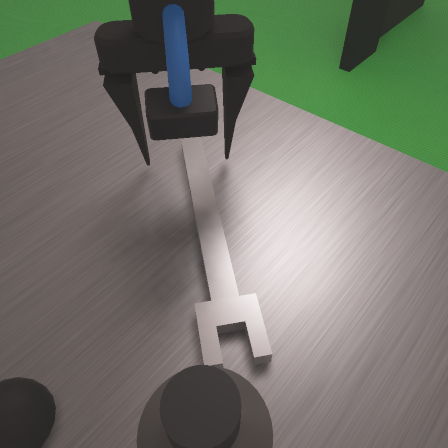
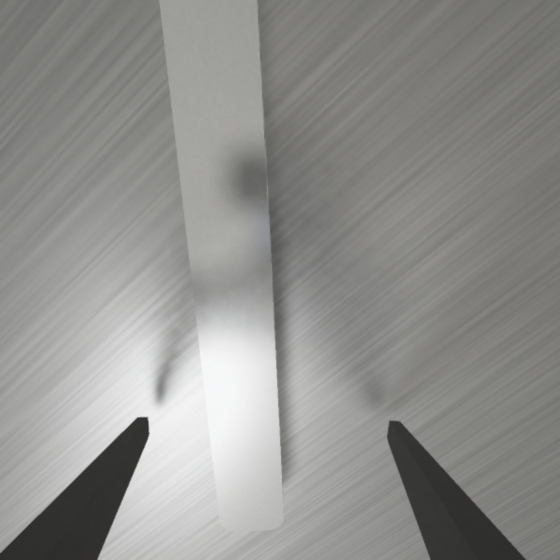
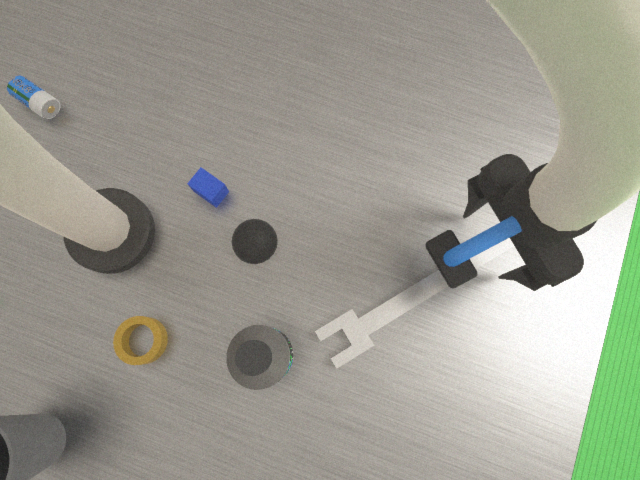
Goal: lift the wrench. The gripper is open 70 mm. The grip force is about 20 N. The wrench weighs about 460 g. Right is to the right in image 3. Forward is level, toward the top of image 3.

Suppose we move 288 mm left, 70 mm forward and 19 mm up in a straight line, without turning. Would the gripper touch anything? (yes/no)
yes
